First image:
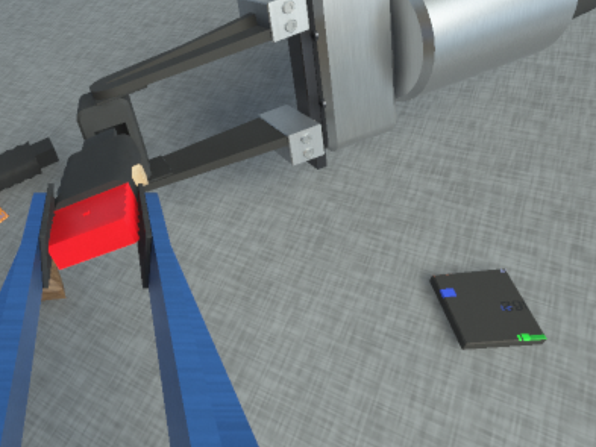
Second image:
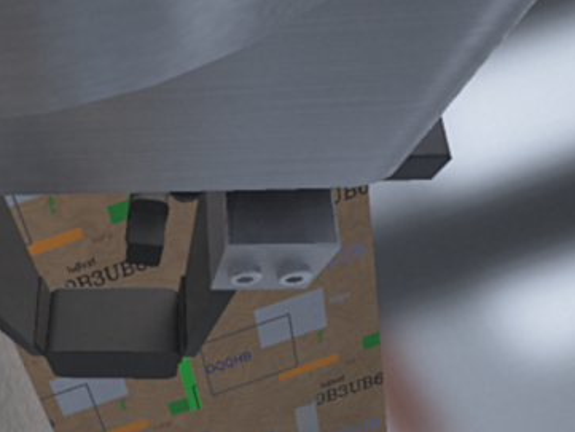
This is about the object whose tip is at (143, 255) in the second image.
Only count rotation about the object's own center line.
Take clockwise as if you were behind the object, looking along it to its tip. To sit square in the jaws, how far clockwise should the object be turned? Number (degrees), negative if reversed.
+25.5
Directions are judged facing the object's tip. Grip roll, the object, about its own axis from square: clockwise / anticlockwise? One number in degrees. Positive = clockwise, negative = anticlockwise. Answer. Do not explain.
+25.5
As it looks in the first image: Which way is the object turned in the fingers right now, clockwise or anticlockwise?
anticlockwise
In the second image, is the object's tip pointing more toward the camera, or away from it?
toward
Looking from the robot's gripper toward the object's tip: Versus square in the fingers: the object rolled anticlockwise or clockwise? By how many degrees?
anticlockwise, 25.5°
